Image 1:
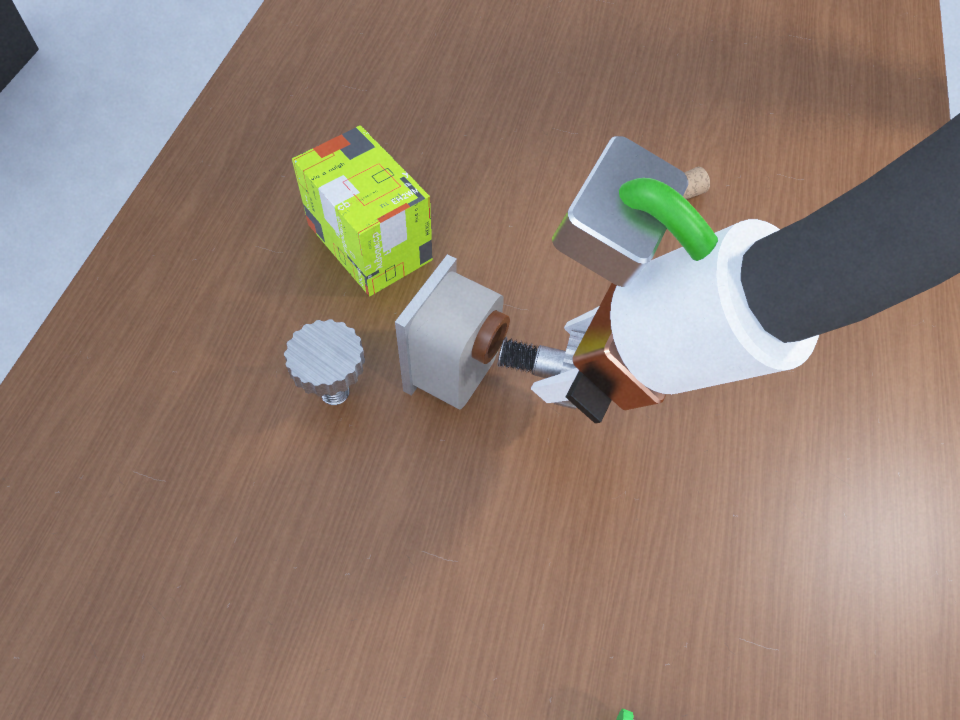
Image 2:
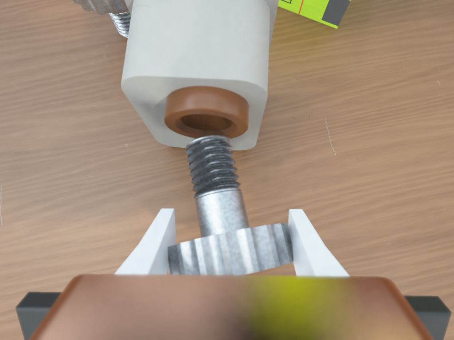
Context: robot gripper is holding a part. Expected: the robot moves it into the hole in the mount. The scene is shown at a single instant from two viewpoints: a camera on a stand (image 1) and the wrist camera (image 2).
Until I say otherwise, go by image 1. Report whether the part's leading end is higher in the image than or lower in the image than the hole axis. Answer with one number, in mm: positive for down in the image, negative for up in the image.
5.0

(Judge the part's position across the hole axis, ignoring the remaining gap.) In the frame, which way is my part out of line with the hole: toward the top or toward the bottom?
bottom

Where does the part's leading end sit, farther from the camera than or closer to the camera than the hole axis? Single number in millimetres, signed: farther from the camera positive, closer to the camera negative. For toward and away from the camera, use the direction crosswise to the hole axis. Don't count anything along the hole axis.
9.1

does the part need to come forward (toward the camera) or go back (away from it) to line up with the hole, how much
forward, 9.1 mm

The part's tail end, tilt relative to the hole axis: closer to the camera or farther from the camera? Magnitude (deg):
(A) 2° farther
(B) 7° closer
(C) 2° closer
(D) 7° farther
D

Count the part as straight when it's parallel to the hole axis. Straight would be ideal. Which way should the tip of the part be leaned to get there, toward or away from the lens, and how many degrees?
Away from the lens, 7°

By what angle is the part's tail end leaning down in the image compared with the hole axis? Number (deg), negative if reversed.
-13

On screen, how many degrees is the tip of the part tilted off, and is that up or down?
13°, down
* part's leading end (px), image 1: (501, 351)
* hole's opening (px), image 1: (497, 340)
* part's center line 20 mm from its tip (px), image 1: (532, 359)
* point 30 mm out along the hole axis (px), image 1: (540, 362)
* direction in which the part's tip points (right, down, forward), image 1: [-0.96, -0.23, 0.13]
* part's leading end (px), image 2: (207, 143)
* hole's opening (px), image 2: (206, 126)
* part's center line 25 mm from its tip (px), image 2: (219, 200)
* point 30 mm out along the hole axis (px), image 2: (200, 202)
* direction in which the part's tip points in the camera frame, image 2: [-0.20, -0.95, 0.25]
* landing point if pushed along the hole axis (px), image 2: (208, 135)
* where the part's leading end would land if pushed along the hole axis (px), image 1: (496, 349)
